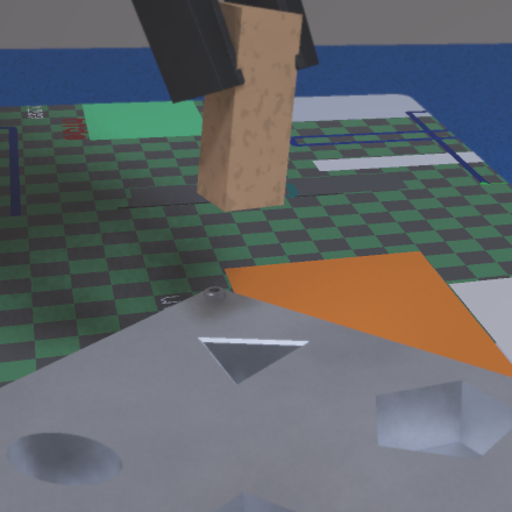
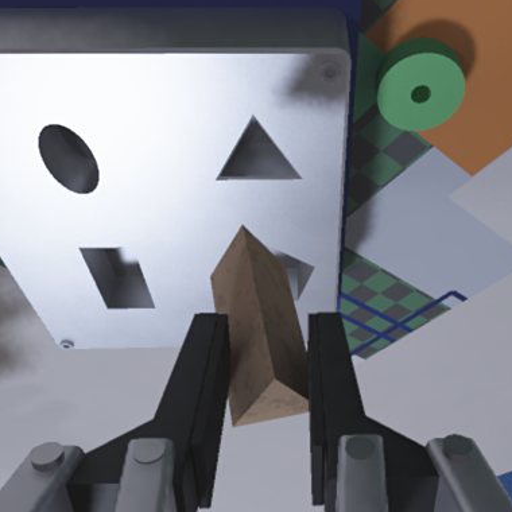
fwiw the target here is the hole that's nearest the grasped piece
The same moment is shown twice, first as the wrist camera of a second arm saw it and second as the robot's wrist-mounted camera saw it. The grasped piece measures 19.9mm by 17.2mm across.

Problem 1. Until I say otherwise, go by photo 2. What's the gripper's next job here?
Swing the grasped piece's tail end 11° left, pivoting on its leading end. Move the grasped piece 1.5 mm right. Then guide it straight in.
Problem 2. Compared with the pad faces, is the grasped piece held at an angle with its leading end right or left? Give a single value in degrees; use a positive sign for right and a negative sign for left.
-11
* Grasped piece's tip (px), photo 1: (235, 202)
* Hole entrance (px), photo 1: (248, 353)
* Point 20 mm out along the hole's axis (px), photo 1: (244, 278)
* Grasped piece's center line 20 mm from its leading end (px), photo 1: (243, 115)
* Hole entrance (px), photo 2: (257, 159)
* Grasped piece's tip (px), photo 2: (245, 255)
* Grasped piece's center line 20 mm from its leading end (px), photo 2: (258, 317)
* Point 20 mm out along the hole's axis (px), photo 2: (254, 205)
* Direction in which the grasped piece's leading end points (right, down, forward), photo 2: [-0.23, -0.77, 0.60]
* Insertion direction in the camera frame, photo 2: [-0.03, -0.79, 0.61]
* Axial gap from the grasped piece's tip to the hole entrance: 39.2 mm
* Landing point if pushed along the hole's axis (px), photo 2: (252, 158)
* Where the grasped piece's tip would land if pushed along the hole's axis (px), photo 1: (242, 355)
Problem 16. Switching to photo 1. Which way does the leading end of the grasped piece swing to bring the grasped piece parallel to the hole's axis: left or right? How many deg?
7° right
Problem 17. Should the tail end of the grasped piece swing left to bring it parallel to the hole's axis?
Yes
